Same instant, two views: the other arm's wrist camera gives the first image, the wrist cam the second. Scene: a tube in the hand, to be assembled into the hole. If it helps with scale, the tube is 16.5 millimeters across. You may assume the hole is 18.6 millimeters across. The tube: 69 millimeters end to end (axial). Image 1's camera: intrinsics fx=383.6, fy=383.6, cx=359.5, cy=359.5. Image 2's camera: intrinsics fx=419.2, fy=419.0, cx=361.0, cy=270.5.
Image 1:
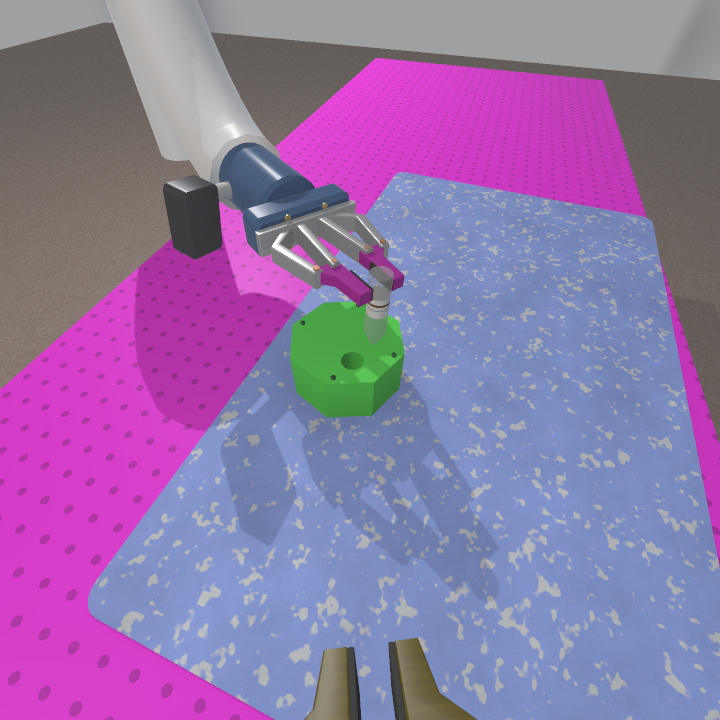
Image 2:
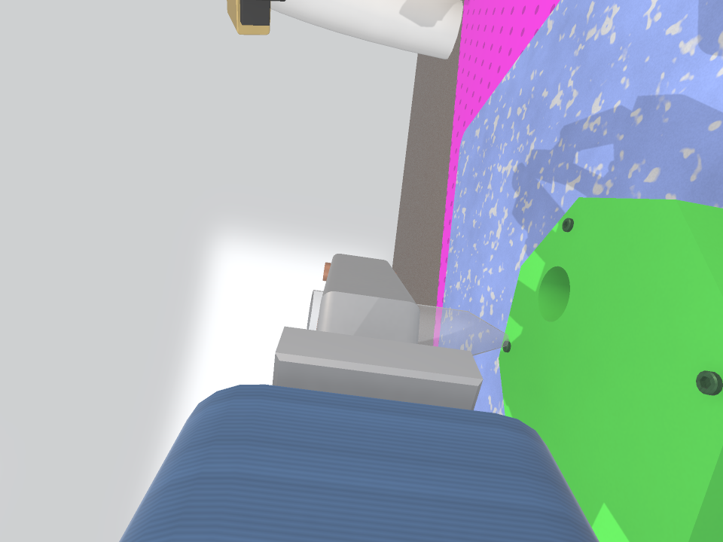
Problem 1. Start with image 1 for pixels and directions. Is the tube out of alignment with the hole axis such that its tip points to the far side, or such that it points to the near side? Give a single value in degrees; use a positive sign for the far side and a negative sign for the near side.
0
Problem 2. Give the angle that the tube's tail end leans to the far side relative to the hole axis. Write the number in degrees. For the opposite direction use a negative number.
0
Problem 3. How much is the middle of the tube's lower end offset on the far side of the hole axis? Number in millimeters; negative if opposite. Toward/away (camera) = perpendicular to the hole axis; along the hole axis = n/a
11.7
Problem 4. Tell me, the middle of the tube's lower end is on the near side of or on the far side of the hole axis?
Far side
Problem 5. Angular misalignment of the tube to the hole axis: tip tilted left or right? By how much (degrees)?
Left, 2 degrees
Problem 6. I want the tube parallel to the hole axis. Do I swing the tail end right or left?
Left
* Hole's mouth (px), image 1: [352, 360]
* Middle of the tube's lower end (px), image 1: [373, 342]
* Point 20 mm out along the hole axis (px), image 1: [352, 343]
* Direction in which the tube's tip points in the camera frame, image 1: [-0.05, 0.64, 0.77]
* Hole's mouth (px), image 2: [553, 293]
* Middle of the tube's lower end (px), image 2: [506, 340]
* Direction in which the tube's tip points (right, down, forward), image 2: [0.99, 0.14, 0.06]
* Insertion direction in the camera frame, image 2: [0.98, 0.16, 0.09]
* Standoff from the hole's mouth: 9.3 mm
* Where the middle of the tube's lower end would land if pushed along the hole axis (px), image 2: [531, 344]
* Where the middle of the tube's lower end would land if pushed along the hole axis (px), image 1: [372, 350]
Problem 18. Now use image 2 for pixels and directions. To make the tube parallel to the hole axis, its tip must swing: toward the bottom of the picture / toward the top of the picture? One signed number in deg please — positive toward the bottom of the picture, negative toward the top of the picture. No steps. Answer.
1
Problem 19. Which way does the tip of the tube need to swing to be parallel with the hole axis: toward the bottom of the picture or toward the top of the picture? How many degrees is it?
Down, 1 degree
